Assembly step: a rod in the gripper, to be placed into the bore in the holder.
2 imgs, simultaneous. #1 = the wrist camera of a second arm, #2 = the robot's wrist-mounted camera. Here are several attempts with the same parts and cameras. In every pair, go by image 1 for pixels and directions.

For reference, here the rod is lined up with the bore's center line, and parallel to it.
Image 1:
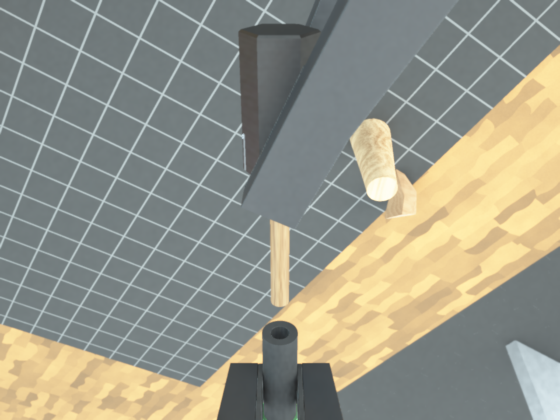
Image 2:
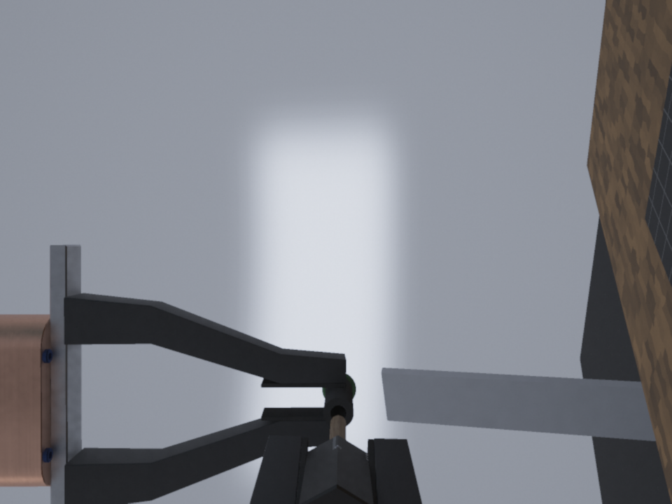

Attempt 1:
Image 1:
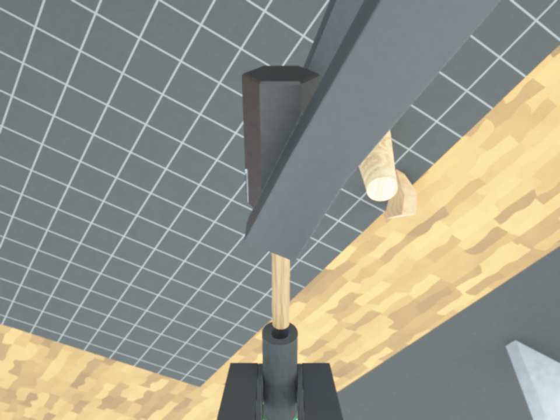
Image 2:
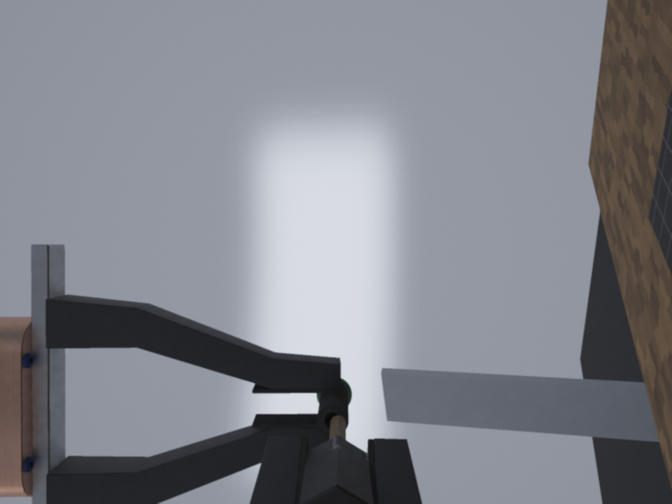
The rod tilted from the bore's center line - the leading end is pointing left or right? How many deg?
0°
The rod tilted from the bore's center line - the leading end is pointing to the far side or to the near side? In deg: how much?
0°
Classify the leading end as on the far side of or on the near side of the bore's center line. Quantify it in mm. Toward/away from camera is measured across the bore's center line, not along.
1.7 mm to the far side

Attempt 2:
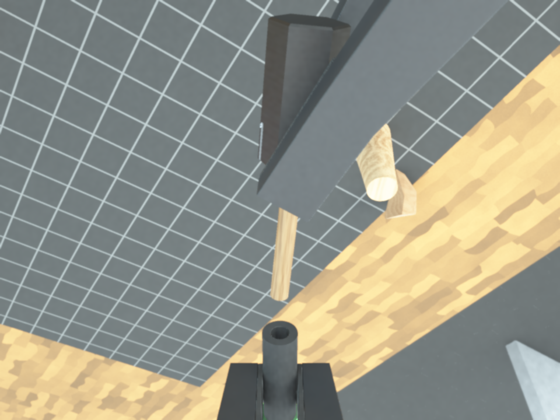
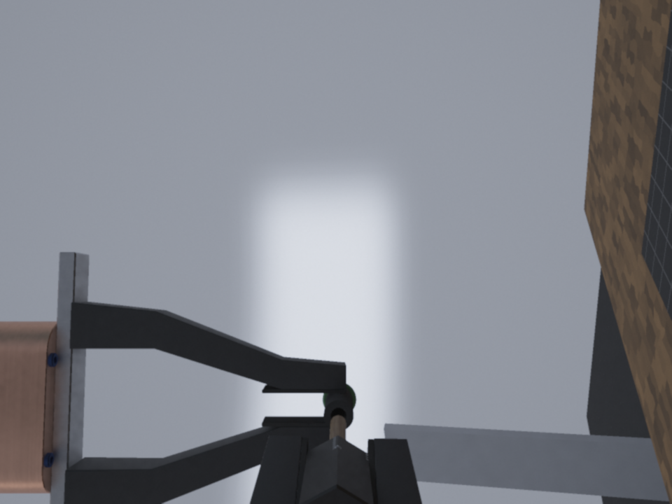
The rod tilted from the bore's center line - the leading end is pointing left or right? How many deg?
5° left
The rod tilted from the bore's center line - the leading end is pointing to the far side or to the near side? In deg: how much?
0°
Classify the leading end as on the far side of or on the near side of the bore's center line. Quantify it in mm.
0.0 mm

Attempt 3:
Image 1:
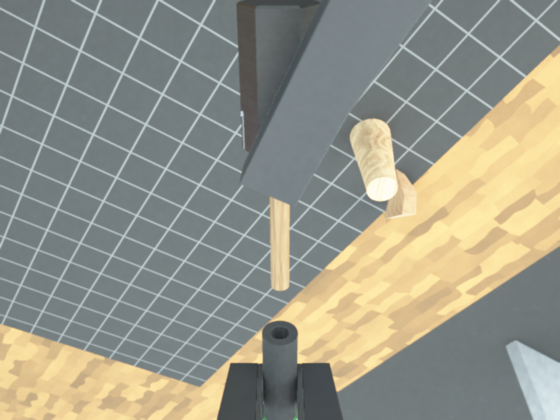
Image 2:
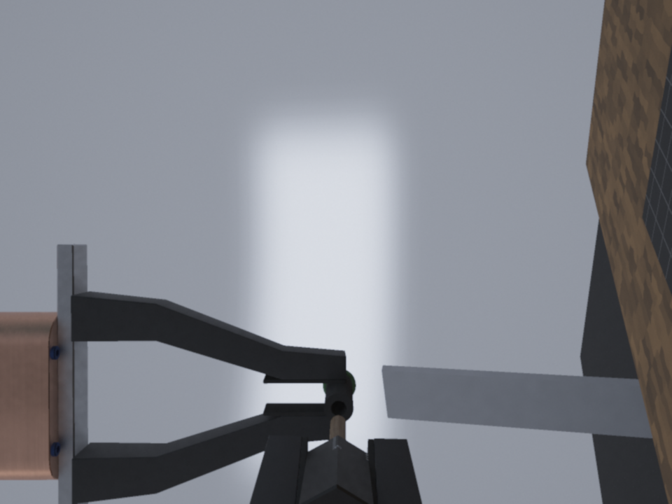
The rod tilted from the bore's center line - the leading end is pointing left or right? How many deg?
0°
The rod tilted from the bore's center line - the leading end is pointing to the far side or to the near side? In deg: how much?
0°
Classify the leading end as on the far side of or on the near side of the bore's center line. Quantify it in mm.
0.0 mm
